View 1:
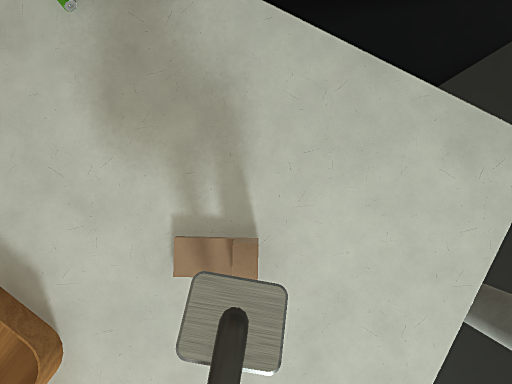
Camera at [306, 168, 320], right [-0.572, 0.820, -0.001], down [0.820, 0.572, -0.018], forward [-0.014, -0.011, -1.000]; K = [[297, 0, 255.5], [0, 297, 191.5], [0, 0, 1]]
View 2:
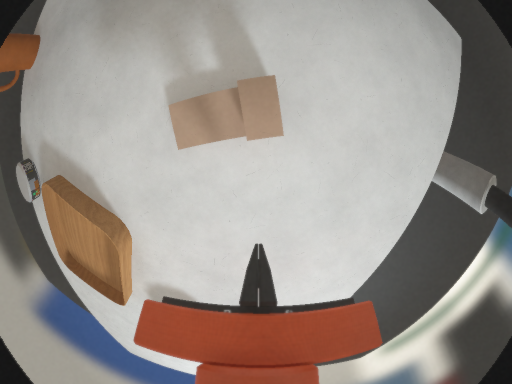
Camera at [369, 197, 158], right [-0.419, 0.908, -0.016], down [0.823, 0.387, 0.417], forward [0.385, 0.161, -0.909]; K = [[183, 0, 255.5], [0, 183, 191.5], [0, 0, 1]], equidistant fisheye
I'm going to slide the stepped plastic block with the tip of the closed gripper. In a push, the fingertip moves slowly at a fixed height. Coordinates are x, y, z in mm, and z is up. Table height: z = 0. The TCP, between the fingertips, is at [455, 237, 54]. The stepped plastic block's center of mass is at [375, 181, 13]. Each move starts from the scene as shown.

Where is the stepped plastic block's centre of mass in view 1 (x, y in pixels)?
[228, 258]

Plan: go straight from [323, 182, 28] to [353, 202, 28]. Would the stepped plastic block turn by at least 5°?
Yes.

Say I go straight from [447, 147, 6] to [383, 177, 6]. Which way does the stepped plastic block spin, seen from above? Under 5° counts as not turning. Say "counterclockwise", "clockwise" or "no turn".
clockwise

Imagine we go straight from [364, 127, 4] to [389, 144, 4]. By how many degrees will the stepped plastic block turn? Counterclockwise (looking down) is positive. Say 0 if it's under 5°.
22

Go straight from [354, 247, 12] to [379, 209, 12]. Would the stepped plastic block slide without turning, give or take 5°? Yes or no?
No

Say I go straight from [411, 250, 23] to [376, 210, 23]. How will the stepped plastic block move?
It slides, and turns counterclockwise by about 10° (seen from above).

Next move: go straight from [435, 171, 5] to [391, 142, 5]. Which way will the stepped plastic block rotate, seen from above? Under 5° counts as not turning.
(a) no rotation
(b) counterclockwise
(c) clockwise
c
